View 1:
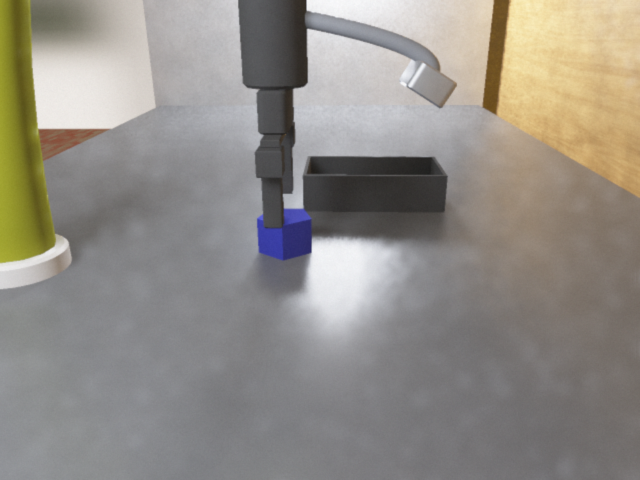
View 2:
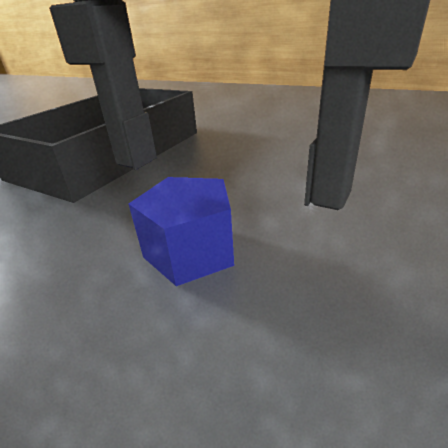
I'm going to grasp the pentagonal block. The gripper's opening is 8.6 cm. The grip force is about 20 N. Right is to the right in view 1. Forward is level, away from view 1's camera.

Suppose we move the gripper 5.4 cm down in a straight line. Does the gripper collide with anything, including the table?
Yes
